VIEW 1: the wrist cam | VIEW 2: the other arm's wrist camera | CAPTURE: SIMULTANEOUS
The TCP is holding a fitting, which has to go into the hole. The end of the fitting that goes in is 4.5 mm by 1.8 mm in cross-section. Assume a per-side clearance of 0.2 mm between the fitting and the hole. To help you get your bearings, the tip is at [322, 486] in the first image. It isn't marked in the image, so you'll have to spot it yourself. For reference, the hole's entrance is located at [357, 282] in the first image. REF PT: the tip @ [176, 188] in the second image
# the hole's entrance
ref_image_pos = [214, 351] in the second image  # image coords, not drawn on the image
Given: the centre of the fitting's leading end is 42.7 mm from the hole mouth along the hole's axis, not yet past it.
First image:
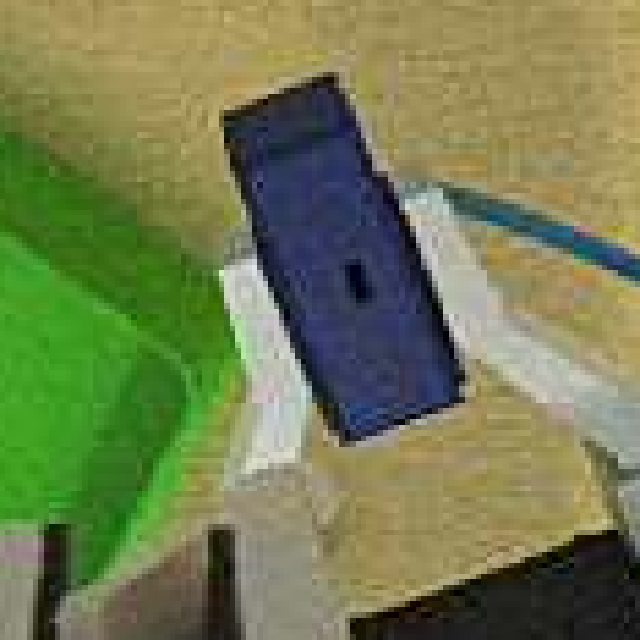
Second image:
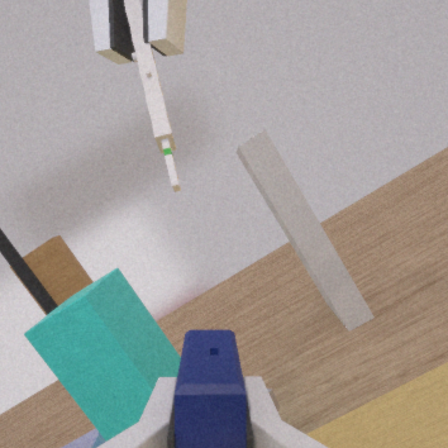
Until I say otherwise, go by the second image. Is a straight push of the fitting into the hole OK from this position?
No. Tilt the fitting's tail end 12° right and 22° to the near side, pivoting on its tip. Shift the fitting 9 mm right and 1 mm to the near side. Then push it straight in.
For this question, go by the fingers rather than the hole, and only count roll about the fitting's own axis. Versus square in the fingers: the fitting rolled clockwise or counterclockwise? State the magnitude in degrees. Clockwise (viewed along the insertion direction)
Can't tell exactly from this view: probably between 6° clockwise and 27° counterclockwise. A closer look or another angle would help.
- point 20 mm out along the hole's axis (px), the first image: [382, 351]
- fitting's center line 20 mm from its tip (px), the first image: [261, 537]
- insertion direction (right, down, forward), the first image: [0.00, -0.20, 0.98]
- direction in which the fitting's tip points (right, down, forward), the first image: [0.35, 0.06, 0.93]
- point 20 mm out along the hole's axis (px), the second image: [213, 277]
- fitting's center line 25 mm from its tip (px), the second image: [156, 102]
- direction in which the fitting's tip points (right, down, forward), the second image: [0.23, 0.95, -0.23]
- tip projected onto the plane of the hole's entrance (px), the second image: [179, 351]
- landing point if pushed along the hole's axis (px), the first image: [282, 308]
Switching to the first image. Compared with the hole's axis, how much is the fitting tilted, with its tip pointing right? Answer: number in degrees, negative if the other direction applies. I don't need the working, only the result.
+15
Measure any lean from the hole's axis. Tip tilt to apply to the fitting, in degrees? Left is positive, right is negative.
+15°
